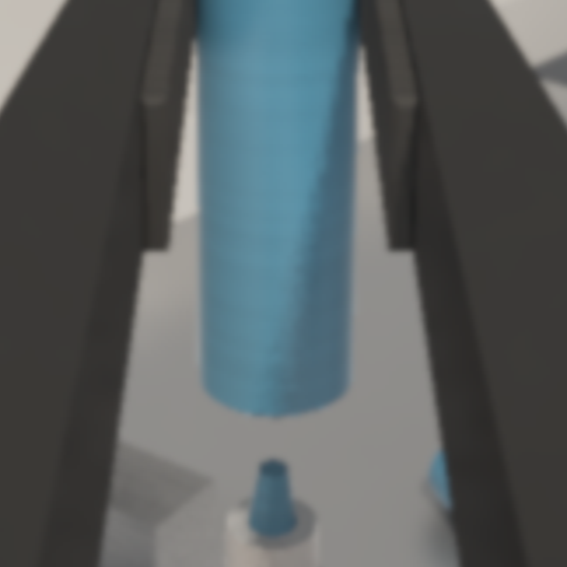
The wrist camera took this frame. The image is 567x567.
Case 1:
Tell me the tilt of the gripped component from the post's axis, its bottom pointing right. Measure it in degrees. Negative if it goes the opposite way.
+1

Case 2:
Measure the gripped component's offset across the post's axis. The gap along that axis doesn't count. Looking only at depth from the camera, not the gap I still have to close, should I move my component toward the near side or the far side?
Toward the far side.

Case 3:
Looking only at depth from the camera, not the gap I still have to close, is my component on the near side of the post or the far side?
It's on the near side.
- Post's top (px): (273,467)
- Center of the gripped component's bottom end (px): (276,378)
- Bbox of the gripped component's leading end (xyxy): [199, 339, 352, 419]
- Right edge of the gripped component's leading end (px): (352,378)
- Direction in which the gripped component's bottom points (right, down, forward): [-0.01, 0.94, 0.33]
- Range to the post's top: 14.0 cm
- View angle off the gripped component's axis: 59°
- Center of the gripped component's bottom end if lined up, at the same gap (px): (275,366)
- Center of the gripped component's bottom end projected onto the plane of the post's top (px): (274,480)
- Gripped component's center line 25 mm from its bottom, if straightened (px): (282,58)
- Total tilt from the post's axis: 1°
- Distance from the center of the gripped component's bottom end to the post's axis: 1.6 mm
